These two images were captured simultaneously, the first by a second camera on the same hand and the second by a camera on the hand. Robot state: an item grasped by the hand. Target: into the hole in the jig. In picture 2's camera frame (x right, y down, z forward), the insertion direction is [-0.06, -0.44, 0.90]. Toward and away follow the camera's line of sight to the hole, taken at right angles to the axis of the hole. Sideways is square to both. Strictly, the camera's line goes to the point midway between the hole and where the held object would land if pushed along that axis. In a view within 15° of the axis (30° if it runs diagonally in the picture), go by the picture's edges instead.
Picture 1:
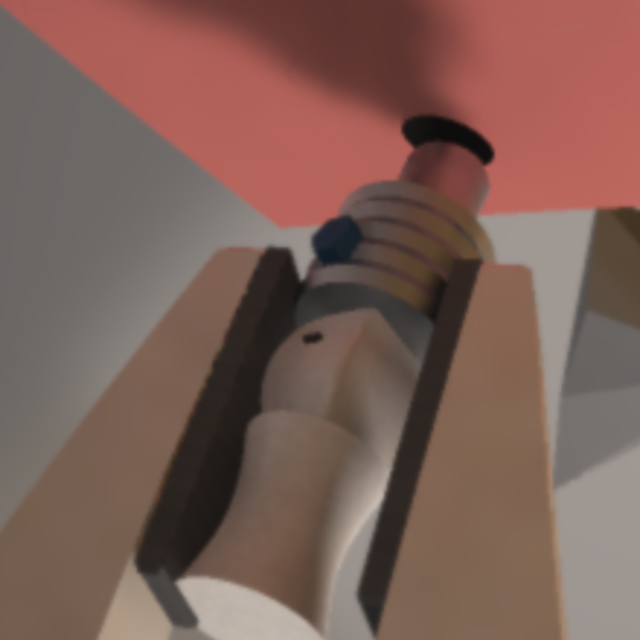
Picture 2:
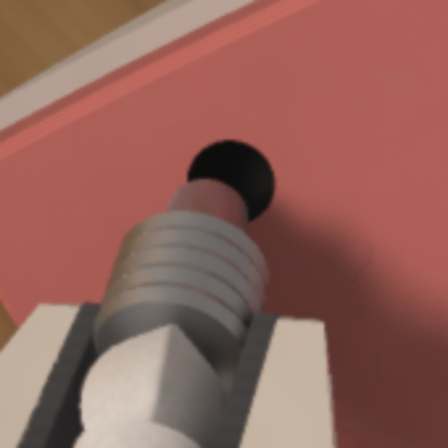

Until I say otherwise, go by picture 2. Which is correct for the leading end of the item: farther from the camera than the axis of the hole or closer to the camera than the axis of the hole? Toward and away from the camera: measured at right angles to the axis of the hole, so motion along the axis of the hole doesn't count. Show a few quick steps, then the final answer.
Picture 2: tip at (208, 210), hole at (230, 183)
Picture 1: tip at (448, 174), hole at (447, 142)
Let g be the gap along the axis, d the offset away from picture 2's camera, and s the offset to the right in picture 2
s ≈ -0.8 mm
In picture 2 it looks 3.1 mm out along the axis: 0.35 g + 0.94 d + 0.01 s = 3.1
In picture 1 it looks 2.5 mm out along the axis: 0.89 g - 0.46 d - 0.04 s = 2.5
Solving: g = 3.8 mm, d = 1.9 mm
=> farther
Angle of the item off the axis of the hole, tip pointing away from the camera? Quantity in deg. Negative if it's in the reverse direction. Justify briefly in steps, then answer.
If it were straight, the item would be seen about 22° from end-on
It's seen about 40° from end-on
Its tail end leans 40 - 22 = 18° farther from the camera, so its tip points closer to the camera
=> -18
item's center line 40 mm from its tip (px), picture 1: (269, 571)
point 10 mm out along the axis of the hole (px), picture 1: (412, 241)
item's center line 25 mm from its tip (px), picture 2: (157, 411)
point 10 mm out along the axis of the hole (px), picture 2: (214, 219)
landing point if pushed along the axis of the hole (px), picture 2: (215, 196)
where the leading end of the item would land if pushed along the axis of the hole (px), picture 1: (461, 137)
